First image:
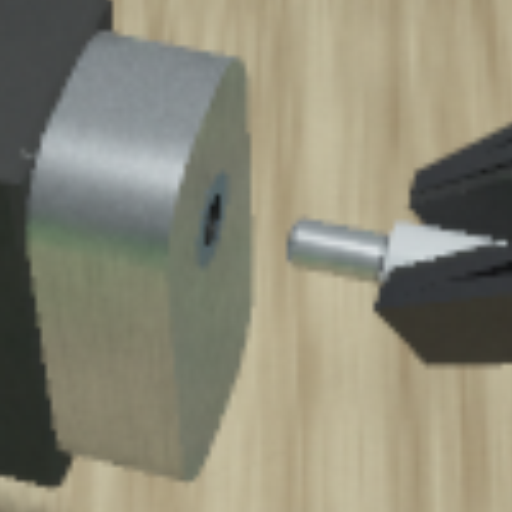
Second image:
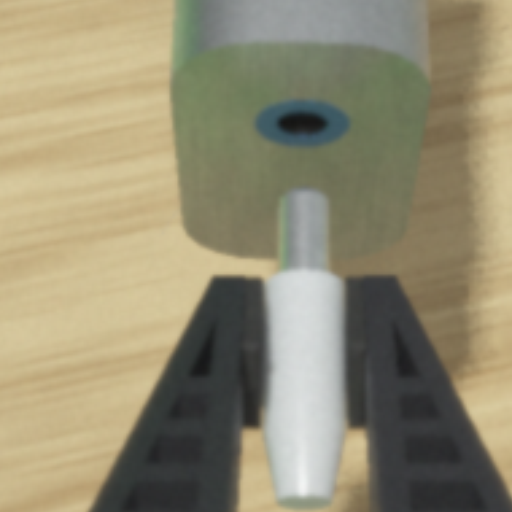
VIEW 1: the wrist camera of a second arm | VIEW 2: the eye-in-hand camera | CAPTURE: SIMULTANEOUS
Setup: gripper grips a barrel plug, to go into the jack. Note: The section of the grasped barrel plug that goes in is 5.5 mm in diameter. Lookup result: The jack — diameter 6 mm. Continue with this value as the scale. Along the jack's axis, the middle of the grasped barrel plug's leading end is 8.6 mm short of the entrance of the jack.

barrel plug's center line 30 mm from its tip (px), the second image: (304, 458)
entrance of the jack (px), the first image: (212, 220)
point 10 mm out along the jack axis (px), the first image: (302, 239)
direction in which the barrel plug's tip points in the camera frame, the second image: [0.00, -0.85, 0.52]
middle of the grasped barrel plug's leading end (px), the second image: (304, 195)
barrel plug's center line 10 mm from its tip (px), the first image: (381, 259)
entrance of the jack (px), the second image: (302, 123)
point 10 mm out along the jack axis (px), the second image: (301, 202)
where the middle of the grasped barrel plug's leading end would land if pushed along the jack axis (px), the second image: (304, 128)
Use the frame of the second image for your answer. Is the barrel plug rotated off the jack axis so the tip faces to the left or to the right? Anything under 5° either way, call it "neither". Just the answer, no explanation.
neither
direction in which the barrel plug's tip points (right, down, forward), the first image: [-0.96, -0.16, 0.23]
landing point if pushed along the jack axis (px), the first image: (213, 224)
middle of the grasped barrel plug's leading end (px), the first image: (290, 240)
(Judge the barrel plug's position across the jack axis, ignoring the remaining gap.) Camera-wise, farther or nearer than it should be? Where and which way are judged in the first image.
Farther
